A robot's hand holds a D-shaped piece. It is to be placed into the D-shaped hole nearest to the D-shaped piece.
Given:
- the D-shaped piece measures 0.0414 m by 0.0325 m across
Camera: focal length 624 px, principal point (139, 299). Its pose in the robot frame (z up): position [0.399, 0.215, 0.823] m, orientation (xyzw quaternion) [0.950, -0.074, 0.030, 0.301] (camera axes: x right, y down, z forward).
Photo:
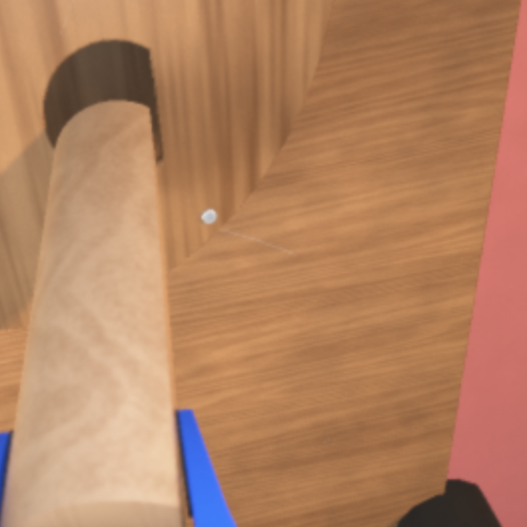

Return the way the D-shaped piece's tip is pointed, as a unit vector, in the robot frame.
[0.10, 0.14, -0.99]
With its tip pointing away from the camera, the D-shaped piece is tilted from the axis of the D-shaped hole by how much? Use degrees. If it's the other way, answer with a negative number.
-7.8
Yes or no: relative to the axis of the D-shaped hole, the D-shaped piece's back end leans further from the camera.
yes
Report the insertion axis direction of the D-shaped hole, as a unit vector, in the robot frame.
[0.00, 0.00, -1.00]
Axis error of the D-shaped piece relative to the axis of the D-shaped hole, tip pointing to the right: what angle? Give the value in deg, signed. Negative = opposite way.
5.9
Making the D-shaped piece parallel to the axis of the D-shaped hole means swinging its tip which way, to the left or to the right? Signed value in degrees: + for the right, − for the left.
-5.9
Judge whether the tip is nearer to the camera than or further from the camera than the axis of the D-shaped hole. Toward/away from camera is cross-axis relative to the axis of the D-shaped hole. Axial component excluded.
further
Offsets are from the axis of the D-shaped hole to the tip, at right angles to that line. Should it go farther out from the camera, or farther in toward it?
Farther in toward the camera, 11.2 mm.
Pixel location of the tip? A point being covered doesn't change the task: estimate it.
(118, 160)
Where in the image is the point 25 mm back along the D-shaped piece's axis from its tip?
(118, 205)
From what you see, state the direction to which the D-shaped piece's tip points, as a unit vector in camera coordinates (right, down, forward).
[-0.02, -0.69, 0.73]
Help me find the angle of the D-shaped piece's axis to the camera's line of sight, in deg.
30.9
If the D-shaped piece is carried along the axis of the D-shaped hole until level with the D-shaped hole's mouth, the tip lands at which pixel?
(116, 147)
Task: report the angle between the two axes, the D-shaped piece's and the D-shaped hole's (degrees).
9.7
